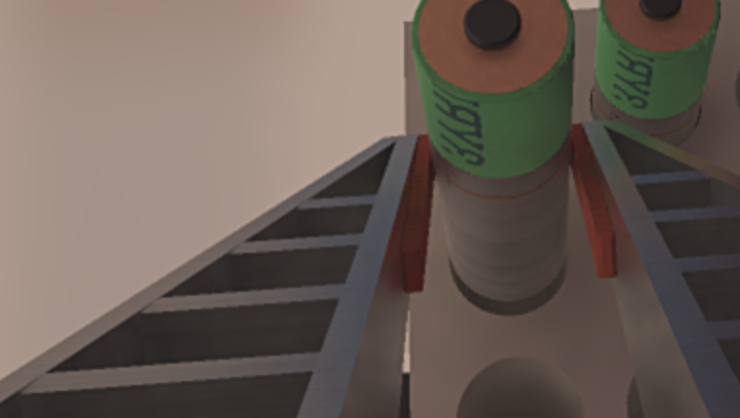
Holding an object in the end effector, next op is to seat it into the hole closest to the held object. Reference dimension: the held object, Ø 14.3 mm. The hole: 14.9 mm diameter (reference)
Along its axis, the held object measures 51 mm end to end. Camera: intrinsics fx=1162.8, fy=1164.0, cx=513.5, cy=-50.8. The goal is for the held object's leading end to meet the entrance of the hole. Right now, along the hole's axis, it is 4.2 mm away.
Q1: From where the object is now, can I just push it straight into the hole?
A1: Yes. It's lined up and straight, so guide it straight in.
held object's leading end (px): [507, 243]
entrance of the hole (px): [509, 256]
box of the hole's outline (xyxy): [449, 200, 568, 315]
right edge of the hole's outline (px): [568, 251]
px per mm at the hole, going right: 8.0
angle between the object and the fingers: 44°
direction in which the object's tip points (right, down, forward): [0.02, 0.58, 0.81]
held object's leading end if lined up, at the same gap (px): [508, 243]
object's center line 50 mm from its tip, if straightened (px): [492, 27]
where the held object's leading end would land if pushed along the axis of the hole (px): [508, 256]
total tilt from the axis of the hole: 0°
